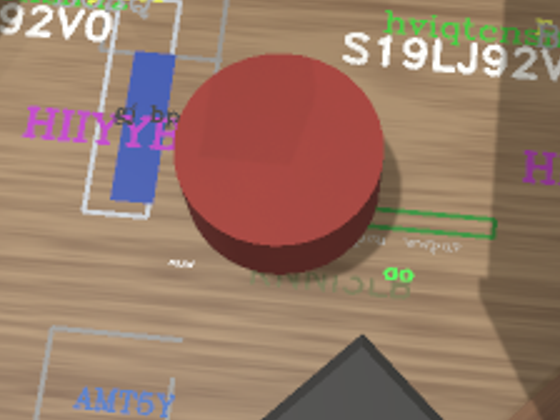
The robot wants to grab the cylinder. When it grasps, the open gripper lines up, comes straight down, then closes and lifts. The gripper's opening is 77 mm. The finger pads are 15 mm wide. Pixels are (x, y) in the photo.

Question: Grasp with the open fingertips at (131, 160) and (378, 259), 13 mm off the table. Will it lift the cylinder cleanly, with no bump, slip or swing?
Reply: Yes
